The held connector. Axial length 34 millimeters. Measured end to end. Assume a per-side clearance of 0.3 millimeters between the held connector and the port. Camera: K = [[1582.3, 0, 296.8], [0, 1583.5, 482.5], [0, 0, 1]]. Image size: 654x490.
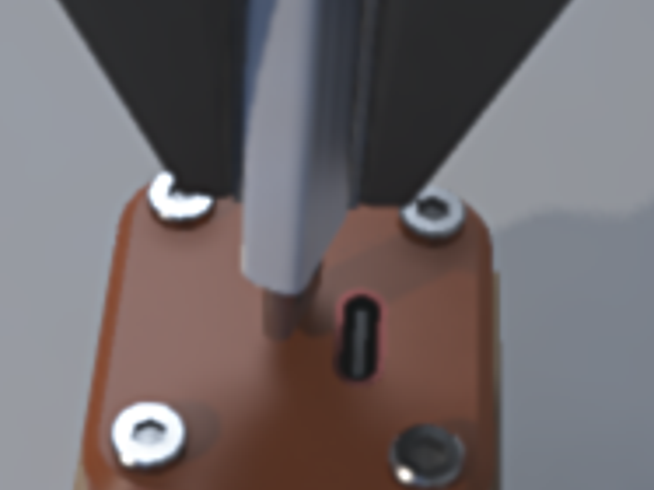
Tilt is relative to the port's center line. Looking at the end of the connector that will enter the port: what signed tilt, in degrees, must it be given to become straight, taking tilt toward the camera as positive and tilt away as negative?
-4.1°

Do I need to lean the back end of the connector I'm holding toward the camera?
Yes.

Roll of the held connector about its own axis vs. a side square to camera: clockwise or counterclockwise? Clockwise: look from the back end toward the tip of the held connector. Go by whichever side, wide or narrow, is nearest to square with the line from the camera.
Clockwise

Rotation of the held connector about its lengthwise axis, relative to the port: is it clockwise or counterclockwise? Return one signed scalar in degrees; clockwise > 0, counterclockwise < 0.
19.8

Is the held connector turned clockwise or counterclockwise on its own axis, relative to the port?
Clockwise

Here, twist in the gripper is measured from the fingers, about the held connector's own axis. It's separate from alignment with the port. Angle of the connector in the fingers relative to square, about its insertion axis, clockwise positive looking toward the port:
+21.3°

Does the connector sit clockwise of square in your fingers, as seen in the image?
Yes

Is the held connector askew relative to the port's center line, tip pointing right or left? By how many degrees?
Left, 0.5°

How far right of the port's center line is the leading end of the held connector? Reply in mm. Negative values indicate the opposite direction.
-5.7

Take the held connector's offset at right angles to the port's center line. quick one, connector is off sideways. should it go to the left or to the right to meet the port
to the right

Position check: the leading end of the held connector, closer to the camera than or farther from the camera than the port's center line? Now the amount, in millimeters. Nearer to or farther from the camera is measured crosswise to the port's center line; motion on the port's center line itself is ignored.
Farther, 1.5 mm

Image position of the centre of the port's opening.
(360, 337)

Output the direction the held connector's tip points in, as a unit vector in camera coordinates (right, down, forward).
[-0.04, 0.60, 0.80]

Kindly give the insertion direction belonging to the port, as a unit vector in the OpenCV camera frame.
[-0.03, 0.54, 0.84]

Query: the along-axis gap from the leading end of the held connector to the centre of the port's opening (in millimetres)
1.3 mm

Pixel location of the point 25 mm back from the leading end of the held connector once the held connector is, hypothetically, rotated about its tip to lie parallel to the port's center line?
(301, 72)

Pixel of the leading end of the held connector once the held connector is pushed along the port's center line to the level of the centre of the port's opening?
(291, 318)
